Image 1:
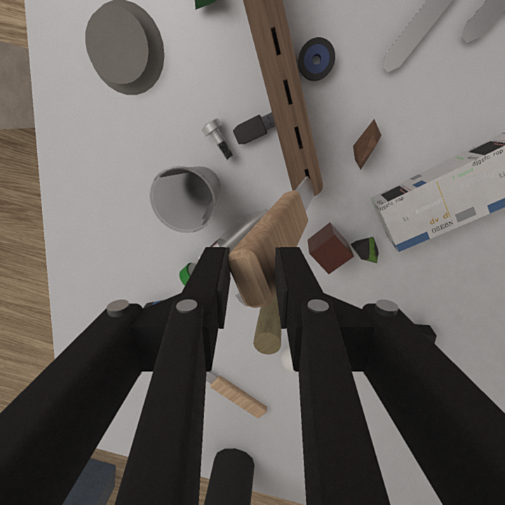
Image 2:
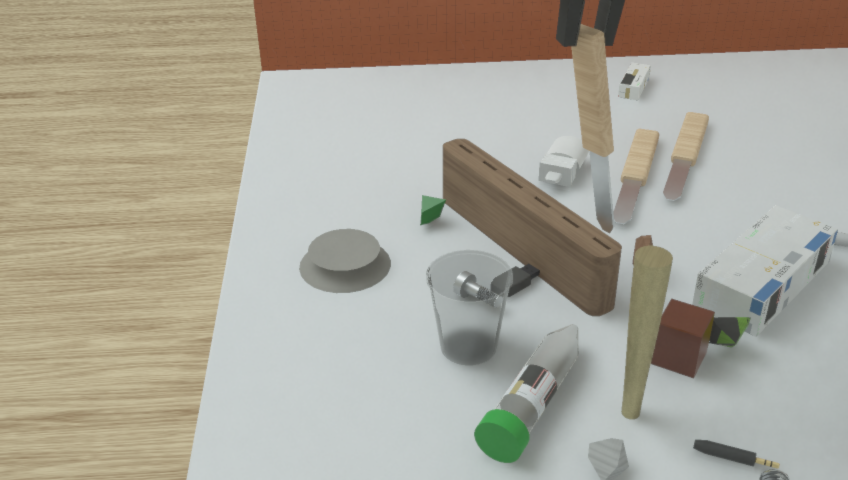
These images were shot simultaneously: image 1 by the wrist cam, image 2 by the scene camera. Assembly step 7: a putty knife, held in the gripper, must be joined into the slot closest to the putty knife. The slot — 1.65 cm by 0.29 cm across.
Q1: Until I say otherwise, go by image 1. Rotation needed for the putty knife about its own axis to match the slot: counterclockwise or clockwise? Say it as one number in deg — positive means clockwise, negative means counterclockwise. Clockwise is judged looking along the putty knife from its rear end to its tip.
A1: 5

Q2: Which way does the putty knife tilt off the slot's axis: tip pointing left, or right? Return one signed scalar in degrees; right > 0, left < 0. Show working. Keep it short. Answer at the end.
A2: Tip at (311, 184)
50 mm back along its center line: (300, 200)
If it were straight, that would be at (315, 200)
The difference has a component of 14.9 px left
At about 1.59 px/mm, that's 14.9 / 1.59 = 9.4 mm
Its rear end leans asin(9.4 / 50) = 11° that way, so its tip points right
=> 11

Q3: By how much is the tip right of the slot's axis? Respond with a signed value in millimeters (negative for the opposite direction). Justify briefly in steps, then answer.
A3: Tip at (311, 184), slot at (308, 179)
Gap along the axis ≈ 10.9 mm
Pushed straight in, it lands at (310, 181)
Its miss has a component of 2.1 px right
Scale that way ≈ 1.24 px/mm
Offset = 2.1 / 1.24 = 1.7 mm
=> 1.7

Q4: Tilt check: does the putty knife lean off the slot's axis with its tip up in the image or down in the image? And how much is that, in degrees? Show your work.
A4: Tip at (311, 184)
50 mm back along its center line: (300, 200)
If it were straight, that would be at (315, 200)
The difference has a component of 0.8 px down in the image
At about 1.55 px/mm, that's 0.8 / 1.55 = 0.5 mm
Its rear end leans asin(0.5 / 50) = 1° that way, so its tip points up in the image
=> 1 deg up

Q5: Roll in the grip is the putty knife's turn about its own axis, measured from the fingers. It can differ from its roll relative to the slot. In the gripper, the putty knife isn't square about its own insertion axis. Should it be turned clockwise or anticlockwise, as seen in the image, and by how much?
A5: clockwise, 22°

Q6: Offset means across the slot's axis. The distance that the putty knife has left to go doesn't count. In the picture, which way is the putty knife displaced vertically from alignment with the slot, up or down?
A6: Down

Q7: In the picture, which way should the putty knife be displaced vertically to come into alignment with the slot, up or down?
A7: Up

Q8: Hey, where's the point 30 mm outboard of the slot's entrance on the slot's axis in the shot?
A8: (310, 187)

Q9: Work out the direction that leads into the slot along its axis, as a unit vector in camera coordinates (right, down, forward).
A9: [0.12, -0.41, 0.90]

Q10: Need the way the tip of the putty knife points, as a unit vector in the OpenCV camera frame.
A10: [0.30, -0.40, 0.86]

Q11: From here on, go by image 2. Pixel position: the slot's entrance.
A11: (601, 243)

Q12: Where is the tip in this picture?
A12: (606, 231)

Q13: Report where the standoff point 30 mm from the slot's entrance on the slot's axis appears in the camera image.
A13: (605, 207)

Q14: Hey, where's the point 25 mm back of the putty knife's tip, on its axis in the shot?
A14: (603, 203)

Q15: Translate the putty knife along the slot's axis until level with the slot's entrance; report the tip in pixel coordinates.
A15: (605, 244)
